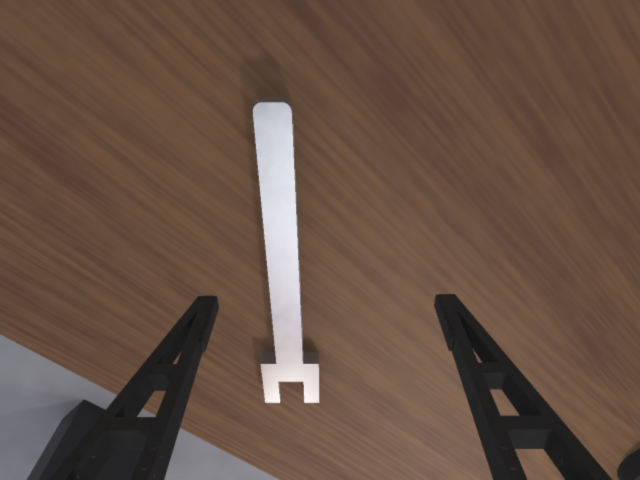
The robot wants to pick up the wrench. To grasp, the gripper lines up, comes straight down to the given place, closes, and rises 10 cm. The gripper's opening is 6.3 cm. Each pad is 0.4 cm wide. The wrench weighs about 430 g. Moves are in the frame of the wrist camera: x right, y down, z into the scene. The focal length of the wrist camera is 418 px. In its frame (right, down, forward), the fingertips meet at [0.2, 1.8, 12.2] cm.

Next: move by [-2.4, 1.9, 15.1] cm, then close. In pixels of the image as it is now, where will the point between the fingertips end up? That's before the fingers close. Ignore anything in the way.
[286, 295]

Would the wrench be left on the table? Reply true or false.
false
